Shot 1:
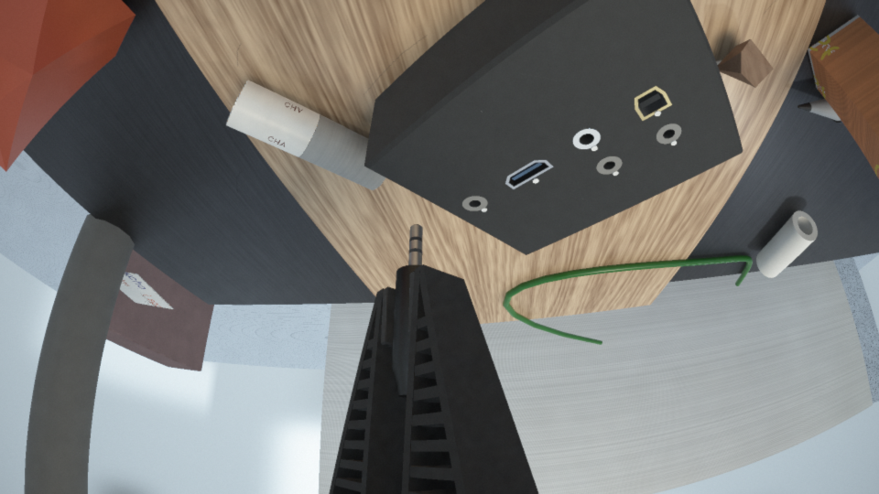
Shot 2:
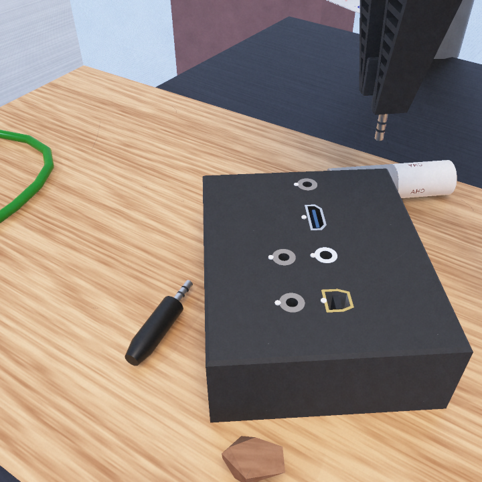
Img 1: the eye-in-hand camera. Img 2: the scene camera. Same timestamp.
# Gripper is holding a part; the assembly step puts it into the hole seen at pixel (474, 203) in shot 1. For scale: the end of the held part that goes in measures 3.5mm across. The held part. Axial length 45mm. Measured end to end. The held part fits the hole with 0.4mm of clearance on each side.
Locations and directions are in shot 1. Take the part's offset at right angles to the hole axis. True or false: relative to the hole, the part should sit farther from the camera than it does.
True
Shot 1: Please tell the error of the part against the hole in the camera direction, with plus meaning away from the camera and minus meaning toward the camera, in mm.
-20.8 mm
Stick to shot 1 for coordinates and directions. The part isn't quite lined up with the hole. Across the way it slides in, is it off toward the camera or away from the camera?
toward
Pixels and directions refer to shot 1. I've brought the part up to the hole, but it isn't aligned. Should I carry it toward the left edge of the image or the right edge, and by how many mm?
The right edge, 18.0 mm
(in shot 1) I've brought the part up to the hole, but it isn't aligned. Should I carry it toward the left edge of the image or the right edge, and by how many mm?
The right edge, 18.0 mm
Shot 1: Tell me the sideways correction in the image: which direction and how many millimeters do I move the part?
Right, 18.0 mm
